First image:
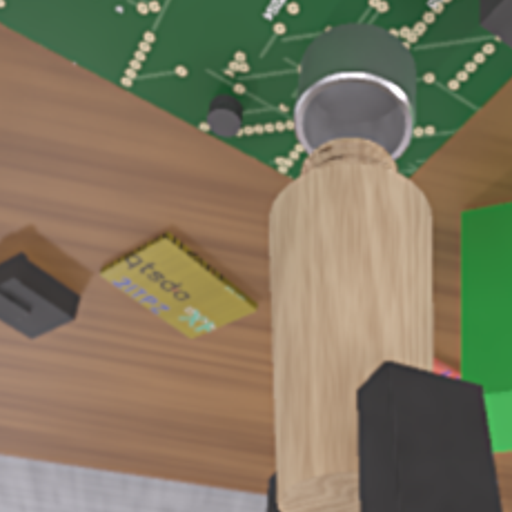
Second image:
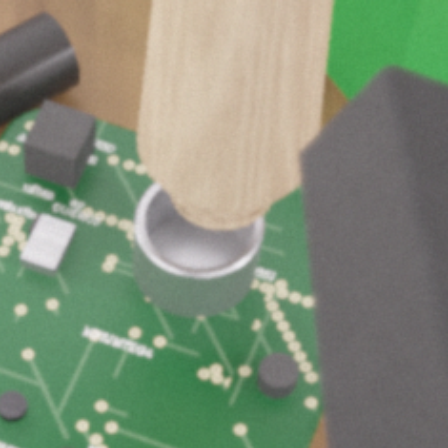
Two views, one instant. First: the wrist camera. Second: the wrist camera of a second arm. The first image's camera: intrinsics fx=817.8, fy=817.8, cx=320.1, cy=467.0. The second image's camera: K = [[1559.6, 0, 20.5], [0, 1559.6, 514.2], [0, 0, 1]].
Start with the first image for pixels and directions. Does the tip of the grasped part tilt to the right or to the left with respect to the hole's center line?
Left
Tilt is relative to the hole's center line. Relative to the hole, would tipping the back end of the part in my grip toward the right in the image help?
No
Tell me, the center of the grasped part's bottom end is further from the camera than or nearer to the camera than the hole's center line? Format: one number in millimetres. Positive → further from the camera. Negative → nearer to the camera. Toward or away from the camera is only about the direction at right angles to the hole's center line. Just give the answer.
3
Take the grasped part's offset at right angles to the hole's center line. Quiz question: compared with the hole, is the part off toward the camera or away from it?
Away from it
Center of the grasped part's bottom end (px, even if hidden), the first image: (348, 173)
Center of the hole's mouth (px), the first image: (353, 127)
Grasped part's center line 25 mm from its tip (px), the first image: (351, 298)
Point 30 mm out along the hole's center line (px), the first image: (342, 273)
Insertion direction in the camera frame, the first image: [0.07, -0.90, 0.44]
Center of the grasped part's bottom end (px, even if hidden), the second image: (221, 190)
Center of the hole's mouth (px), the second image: (199, 220)
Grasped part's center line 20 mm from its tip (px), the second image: (231, 94)
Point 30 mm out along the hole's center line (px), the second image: (214, 91)
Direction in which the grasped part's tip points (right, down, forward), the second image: [0.04, 0.47, 0.88]
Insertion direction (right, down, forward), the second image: [0.04, 0.41, 0.91]
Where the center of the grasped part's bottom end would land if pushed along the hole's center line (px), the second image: (217, 219)
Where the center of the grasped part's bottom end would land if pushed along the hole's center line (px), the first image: (351, 140)
